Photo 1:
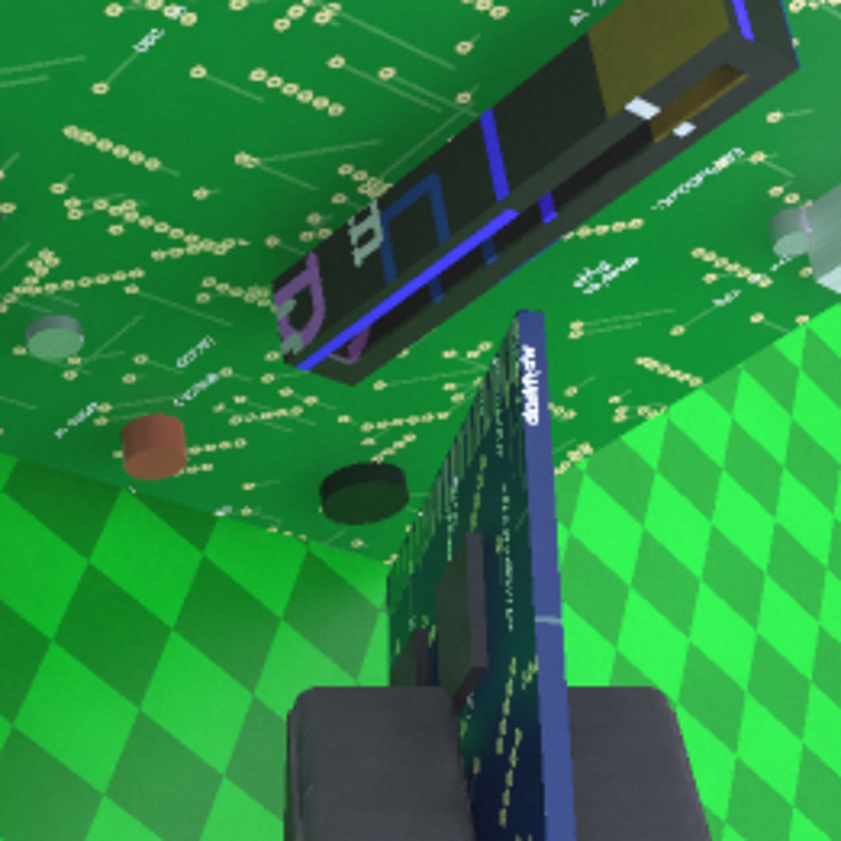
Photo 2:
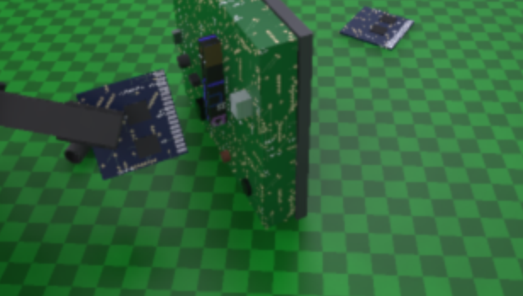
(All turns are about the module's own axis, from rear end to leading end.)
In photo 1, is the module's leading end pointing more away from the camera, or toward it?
away
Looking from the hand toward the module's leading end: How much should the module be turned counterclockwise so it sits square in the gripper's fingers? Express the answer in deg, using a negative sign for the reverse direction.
7.9
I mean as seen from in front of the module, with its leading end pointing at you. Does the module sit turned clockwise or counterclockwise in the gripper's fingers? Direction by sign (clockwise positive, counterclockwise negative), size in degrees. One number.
-7.9
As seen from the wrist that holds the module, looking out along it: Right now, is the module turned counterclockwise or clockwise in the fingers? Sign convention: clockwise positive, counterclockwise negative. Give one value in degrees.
7.9
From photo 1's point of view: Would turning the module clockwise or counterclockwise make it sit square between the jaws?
counterclockwise
